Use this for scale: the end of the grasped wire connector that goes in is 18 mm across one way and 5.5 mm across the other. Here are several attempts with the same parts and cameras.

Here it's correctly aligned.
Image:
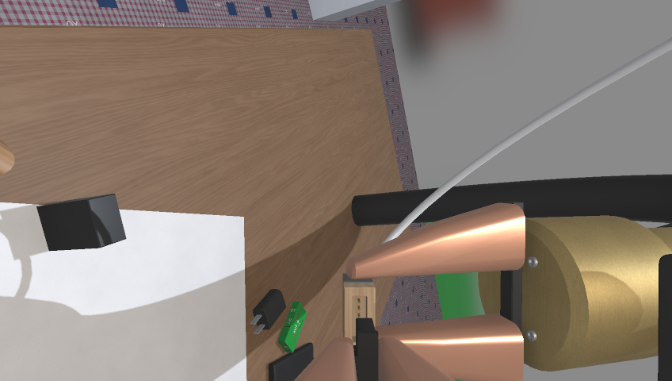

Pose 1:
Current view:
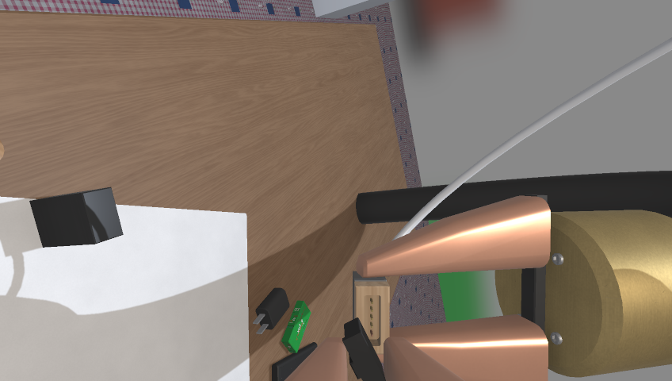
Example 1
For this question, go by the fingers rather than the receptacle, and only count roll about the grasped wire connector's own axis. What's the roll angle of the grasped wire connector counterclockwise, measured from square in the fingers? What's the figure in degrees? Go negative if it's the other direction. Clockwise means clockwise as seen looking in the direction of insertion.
26

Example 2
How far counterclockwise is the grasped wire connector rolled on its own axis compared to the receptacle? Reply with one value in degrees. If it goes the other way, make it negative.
26

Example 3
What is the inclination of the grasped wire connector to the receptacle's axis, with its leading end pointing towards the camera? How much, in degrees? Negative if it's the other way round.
0

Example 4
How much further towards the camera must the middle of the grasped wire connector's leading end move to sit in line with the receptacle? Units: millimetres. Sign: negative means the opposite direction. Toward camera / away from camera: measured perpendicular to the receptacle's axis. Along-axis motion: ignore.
3
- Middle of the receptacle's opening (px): (372, 320)

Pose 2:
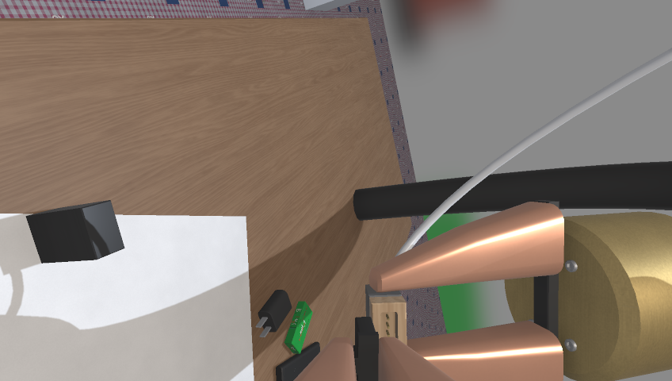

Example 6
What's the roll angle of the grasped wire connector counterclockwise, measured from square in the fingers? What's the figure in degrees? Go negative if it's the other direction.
0

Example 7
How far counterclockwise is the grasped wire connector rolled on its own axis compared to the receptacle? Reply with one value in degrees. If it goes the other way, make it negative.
-1

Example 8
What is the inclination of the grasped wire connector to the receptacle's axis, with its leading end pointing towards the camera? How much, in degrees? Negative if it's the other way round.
3

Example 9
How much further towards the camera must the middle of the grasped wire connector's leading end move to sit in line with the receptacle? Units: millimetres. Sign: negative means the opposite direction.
-5
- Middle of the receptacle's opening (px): (389, 337)

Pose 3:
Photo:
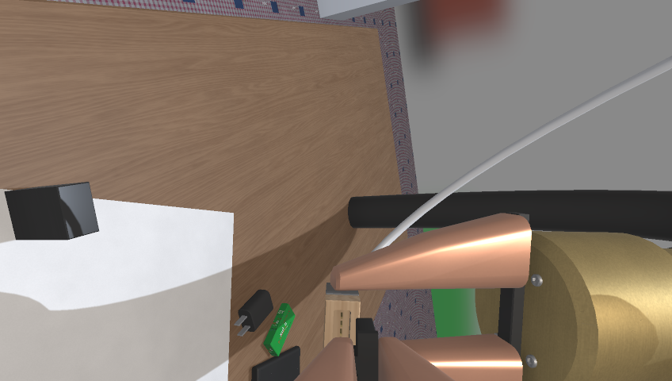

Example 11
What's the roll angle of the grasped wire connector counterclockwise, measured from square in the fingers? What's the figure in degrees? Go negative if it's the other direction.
0

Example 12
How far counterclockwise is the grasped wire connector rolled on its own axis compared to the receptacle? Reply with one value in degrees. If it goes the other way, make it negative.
3

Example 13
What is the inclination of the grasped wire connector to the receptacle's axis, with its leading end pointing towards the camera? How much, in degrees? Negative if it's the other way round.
0

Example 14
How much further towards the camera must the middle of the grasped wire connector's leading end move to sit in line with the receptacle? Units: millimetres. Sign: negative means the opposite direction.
1
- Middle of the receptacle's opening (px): (341, 336)
